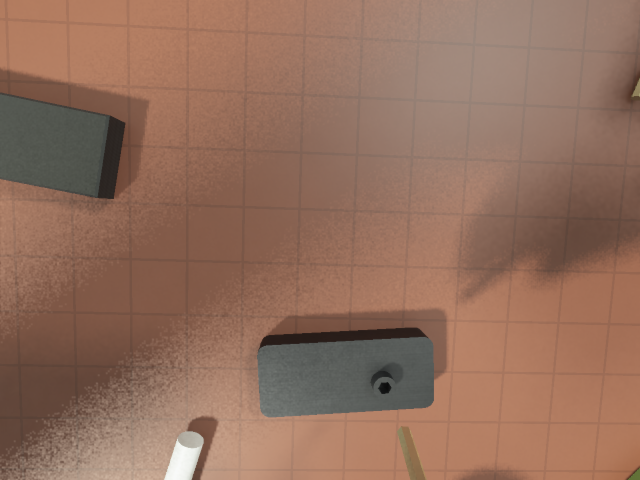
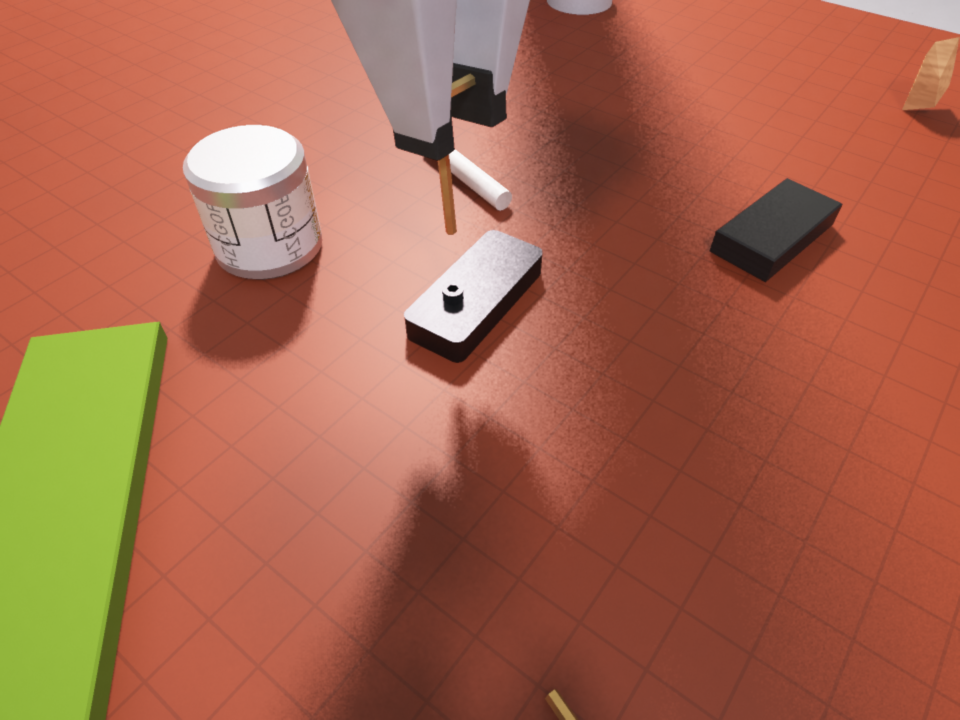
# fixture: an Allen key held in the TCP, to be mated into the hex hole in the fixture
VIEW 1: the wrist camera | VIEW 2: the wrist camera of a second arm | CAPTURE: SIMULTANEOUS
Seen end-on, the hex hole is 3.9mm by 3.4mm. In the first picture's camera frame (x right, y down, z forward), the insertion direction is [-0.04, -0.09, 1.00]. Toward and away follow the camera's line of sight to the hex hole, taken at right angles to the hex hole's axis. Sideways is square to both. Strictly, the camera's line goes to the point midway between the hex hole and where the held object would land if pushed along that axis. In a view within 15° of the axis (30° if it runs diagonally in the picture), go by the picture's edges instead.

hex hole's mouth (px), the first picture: (384, 388)
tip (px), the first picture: (403, 431)
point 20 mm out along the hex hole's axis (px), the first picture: (403, 428)
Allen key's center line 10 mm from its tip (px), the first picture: (414, 465)
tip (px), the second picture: (451, 232)
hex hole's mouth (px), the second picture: (452, 288)
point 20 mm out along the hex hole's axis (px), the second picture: (450, 236)
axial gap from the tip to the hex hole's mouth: 21 mm
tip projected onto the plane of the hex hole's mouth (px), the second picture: (453, 288)
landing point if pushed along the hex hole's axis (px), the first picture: (384, 387)
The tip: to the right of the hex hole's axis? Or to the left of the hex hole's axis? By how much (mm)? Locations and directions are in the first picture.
0 mm
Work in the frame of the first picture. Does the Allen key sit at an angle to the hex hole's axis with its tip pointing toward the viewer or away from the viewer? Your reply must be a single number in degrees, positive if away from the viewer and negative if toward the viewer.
-5
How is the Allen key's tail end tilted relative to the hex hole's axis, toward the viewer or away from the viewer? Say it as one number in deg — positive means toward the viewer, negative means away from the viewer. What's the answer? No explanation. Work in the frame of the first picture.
-5
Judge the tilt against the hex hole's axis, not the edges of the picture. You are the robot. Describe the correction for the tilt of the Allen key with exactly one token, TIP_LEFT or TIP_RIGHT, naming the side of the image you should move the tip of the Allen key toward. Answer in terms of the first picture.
TIP_LEFT
